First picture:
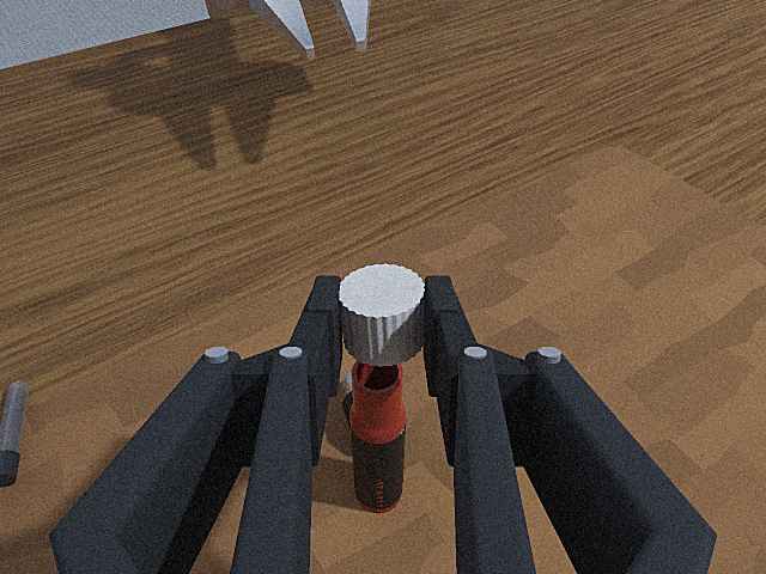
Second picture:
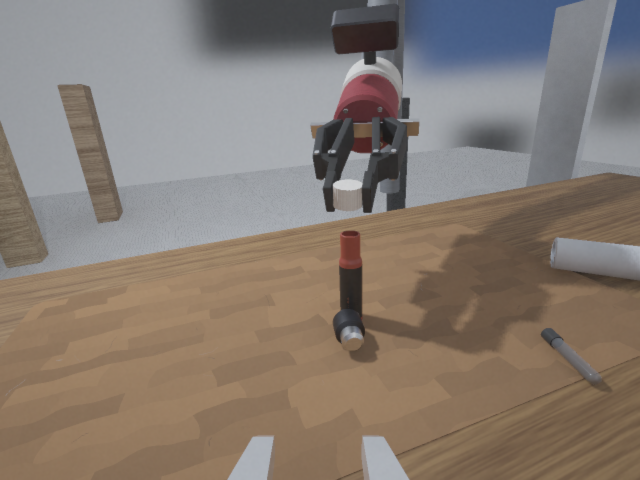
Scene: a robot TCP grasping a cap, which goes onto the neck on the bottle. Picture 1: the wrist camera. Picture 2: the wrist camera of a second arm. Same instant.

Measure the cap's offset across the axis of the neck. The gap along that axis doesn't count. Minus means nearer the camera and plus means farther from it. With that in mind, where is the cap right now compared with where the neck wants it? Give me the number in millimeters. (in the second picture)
+5 mm
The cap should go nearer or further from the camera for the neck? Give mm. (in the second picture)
Nearer, 5 mm.
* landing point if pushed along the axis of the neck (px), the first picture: (384, 384)
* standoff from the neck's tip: 2.3 cm
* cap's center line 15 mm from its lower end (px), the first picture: (381, 296)
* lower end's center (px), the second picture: (347, 205)
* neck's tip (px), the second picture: (350, 233)
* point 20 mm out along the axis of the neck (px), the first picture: (376, 331)
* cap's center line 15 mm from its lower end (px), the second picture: (347, 187)
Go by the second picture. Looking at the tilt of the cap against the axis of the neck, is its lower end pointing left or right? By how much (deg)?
left, 2°
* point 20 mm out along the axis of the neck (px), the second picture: (349, 210)
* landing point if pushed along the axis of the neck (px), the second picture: (348, 231)
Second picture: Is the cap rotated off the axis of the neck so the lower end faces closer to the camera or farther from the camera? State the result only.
farther
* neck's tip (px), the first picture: (377, 372)
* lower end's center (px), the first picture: (384, 337)
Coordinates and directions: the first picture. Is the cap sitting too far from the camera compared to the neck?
No
